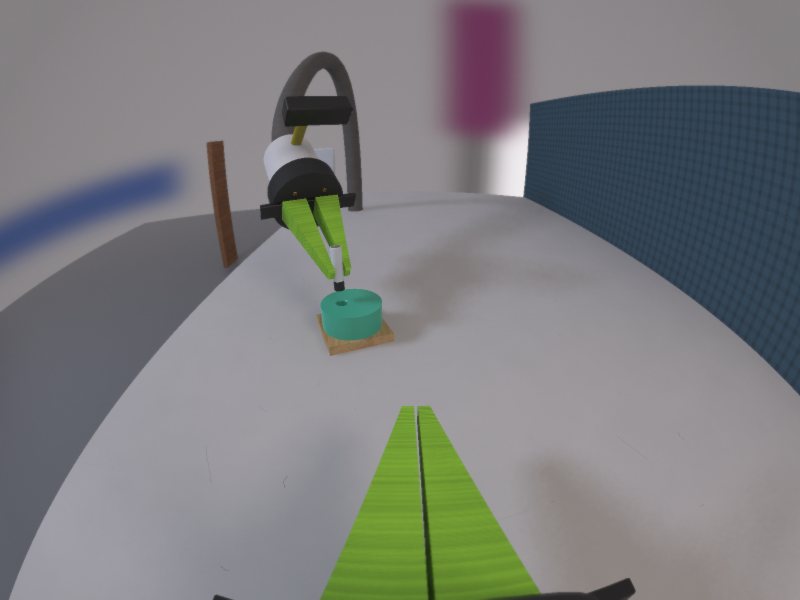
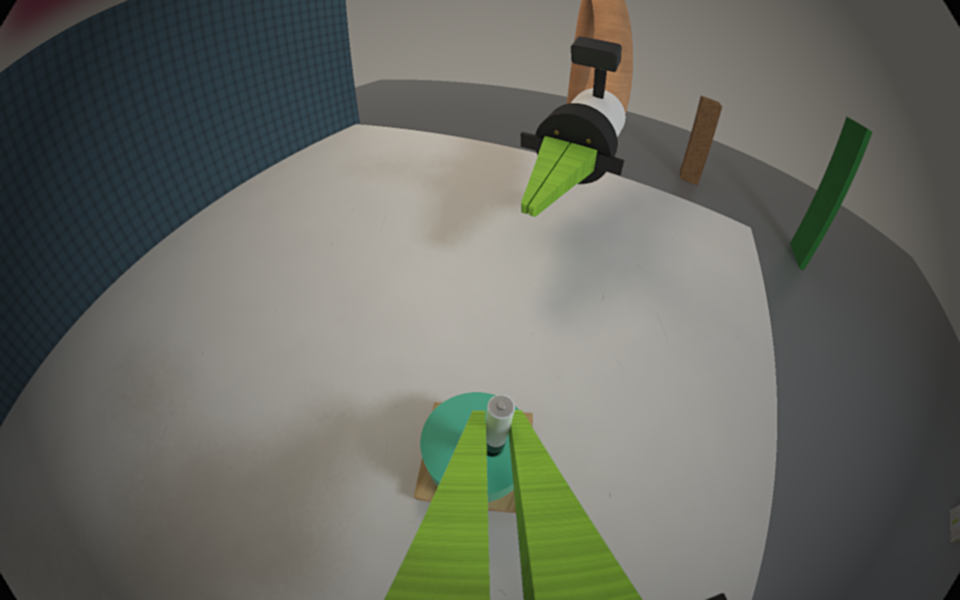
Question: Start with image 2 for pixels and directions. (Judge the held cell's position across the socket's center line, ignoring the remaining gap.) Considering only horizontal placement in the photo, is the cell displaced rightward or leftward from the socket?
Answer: It's displaced rightward.
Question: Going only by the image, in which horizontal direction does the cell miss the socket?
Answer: Rightward
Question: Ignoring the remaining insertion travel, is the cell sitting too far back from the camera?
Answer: No.
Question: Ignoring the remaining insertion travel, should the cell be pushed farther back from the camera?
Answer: Yes.
